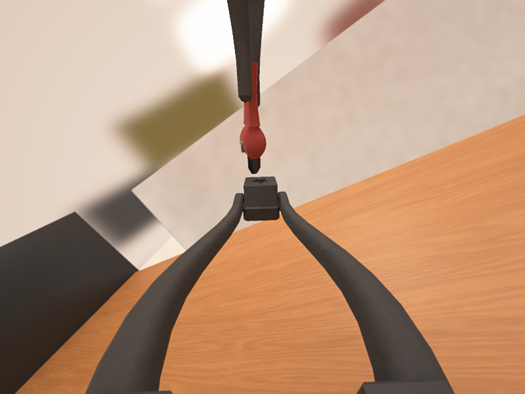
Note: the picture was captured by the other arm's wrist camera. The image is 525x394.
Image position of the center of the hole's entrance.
(260, 180)
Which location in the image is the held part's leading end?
(254, 173)
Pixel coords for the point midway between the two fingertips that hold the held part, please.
(250, 104)
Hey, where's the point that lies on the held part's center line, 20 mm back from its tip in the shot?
(252, 146)
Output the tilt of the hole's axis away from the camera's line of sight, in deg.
74
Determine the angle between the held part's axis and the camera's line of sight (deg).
69
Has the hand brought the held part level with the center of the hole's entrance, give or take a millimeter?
Yes
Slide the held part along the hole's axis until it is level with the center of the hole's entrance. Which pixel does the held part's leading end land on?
(254, 173)
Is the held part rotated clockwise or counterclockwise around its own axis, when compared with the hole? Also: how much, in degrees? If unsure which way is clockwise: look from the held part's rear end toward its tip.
Unclear from this view: somewhere between 3° clockwise and 34° counterclockwise. A closer look or another angle would help.
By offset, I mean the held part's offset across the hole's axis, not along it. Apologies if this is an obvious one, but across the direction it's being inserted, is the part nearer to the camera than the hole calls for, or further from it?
further
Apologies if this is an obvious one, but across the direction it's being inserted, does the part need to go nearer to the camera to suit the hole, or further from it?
nearer
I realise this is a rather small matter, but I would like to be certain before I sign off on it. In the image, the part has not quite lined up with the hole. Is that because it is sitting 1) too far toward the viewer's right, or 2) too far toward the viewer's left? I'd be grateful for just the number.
2
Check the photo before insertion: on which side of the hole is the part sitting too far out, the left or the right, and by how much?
The left, 4 mm
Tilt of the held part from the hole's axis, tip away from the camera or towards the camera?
Away
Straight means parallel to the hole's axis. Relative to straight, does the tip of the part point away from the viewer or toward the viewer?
away
